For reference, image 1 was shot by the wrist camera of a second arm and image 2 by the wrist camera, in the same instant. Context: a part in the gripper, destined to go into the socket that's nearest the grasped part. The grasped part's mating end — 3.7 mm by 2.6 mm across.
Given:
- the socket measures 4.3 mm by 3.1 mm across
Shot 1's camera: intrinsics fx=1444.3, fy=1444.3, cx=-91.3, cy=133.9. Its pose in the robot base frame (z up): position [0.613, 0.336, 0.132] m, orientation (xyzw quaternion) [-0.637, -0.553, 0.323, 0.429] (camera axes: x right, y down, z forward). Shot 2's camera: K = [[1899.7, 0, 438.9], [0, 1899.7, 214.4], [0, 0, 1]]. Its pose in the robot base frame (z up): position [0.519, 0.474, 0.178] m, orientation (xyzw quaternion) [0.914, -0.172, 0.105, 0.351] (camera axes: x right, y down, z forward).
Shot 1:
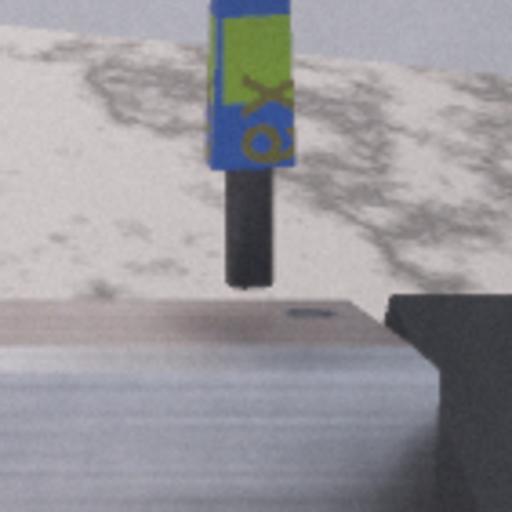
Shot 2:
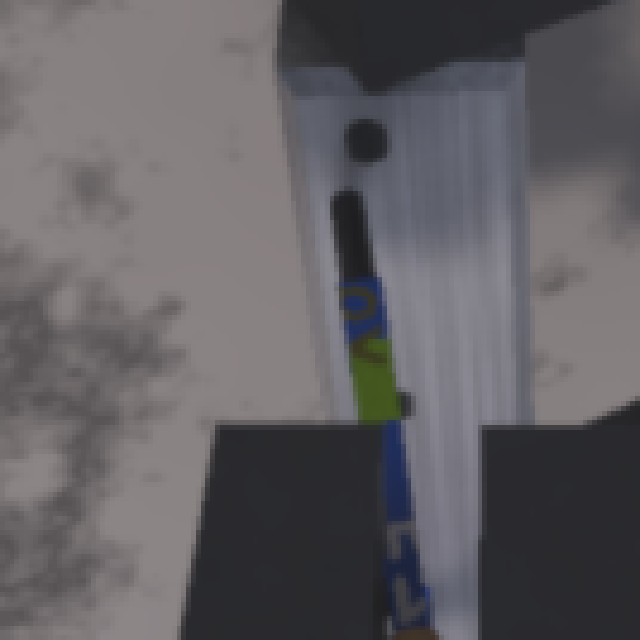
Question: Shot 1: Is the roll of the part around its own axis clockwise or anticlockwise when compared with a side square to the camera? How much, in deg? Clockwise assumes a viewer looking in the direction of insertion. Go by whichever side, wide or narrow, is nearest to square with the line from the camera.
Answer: Can't tell exactly from this view: probably between 1 degree clockwise and 34 degrees anticlockwise. I'd look again from closer, or from another side.
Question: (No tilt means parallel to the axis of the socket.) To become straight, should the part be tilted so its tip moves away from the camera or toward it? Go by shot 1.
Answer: It should be tilted so its tip moves toward the camera.
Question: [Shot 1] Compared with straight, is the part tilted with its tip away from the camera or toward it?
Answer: It's tilted with its tip away from the camera.
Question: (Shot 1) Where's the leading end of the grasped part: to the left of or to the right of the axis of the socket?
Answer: Left
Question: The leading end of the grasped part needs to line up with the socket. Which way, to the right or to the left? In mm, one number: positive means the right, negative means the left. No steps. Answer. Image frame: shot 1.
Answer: 4.6
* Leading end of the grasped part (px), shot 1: (250, 283)
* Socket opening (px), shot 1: (310, 313)
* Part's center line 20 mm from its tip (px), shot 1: (249, 31)
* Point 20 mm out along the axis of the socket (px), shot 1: (318, 54)
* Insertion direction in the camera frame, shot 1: [0.00, 0.99, 0.11]
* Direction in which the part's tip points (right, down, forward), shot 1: [0.06, 0.97, 0.25]
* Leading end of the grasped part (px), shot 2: (347, 206)
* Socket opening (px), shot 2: (366, 142)
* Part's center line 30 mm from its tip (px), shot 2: (400, 561)
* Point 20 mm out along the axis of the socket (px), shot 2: (355, 353)
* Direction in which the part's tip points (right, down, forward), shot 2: [-0.14, -0.73, 0.67]
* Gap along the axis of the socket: 2.0 mm
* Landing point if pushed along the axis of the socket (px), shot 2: (348, 186)
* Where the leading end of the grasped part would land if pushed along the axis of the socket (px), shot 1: (249, 308)
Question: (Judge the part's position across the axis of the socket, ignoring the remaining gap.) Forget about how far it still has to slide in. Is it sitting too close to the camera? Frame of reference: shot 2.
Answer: No
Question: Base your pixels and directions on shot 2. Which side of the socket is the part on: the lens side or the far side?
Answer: the far side
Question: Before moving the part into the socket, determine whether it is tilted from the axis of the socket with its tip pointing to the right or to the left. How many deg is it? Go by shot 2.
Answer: Left, 9 degrees
